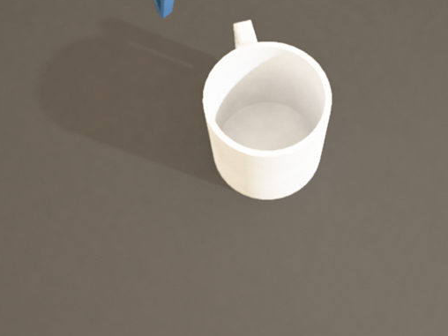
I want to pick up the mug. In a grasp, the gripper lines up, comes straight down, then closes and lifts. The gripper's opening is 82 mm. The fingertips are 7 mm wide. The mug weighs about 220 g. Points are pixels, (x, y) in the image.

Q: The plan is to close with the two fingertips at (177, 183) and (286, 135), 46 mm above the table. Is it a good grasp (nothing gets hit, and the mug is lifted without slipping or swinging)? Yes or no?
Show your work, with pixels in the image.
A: Way in: clear.
The fingers overlap it by 41 mm from their tips.
Width at the pads: 6 mm
Once gripped, the pads press on it about 5° from head-on.
Weight: about 220 g
Center of mass: (264, 121), 43 mm horizontally from the middle of where it's gripped
The pads can hold that.
Answer: Yes
